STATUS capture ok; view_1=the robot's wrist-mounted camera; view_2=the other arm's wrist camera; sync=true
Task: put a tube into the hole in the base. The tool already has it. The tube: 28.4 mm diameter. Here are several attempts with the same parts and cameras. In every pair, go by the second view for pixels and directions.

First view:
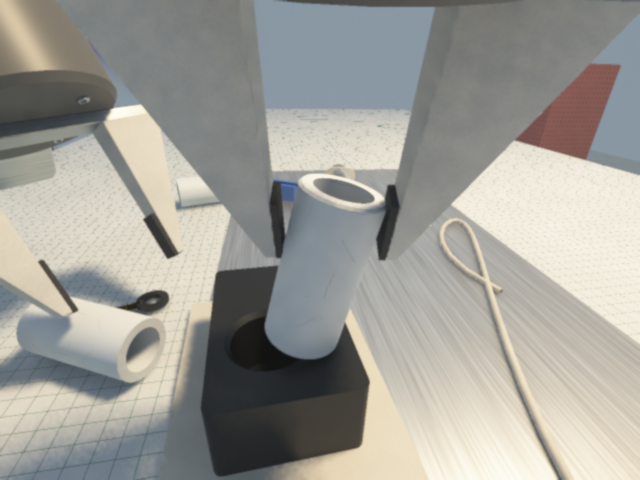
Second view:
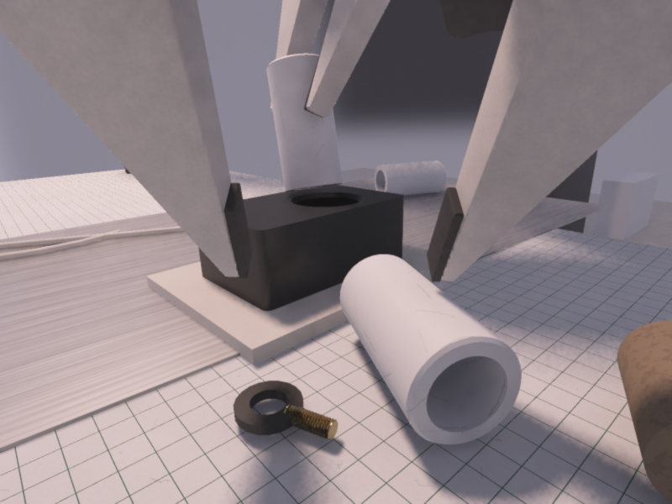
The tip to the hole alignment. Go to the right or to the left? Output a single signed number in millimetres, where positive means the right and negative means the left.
6.1
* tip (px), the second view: (314, 187)
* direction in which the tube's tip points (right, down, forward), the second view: [0.14, 0.98, 0.13]

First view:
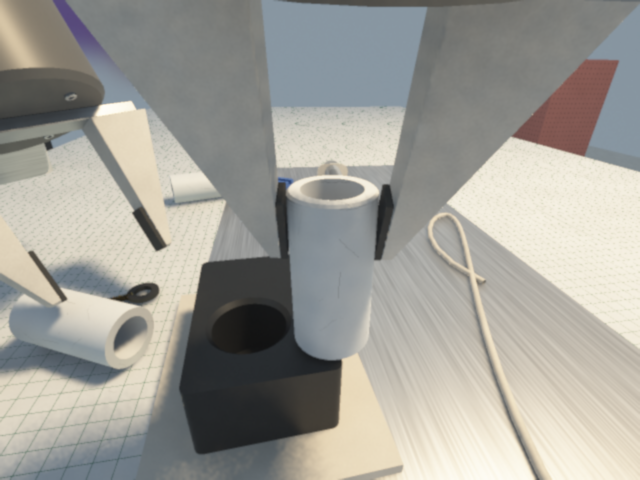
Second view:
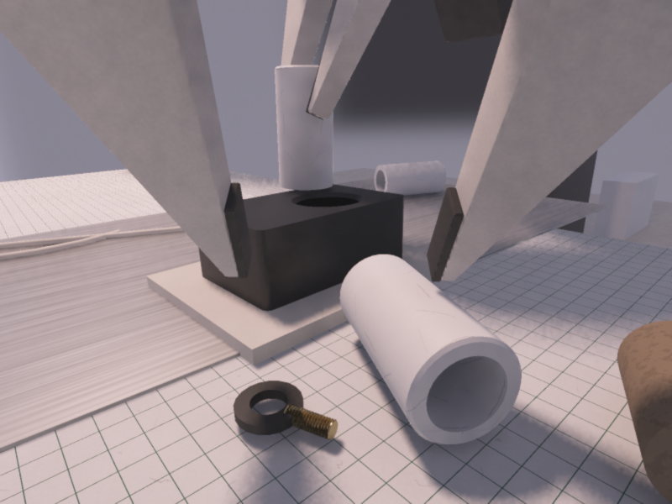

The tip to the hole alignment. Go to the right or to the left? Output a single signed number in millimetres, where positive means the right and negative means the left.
10.2
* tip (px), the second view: (306, 185)
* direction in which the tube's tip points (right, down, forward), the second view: [0.00, 0.94, 0.34]

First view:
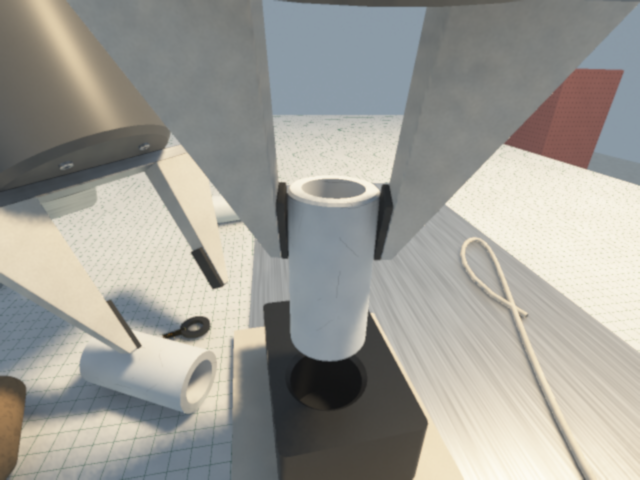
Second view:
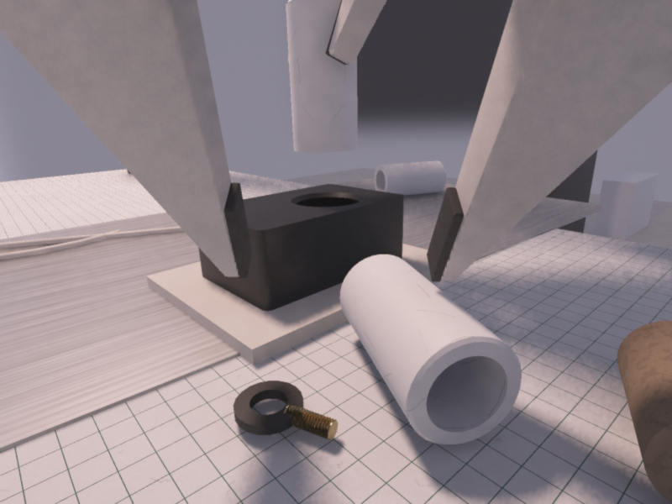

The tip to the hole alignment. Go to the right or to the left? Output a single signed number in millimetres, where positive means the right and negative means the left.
0.0
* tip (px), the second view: (325, 149)
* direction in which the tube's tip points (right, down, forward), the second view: [0.03, 0.94, 0.33]

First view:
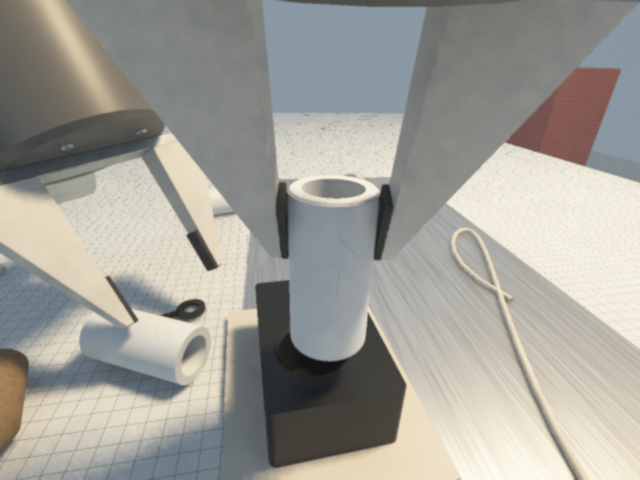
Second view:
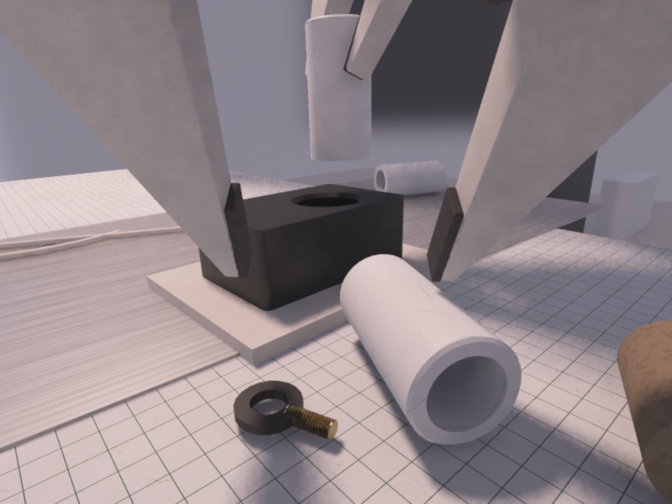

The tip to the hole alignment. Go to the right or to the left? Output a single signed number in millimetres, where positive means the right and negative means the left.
-6.9
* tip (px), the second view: (340, 157)
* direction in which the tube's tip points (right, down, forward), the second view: [0.03, 0.94, 0.33]
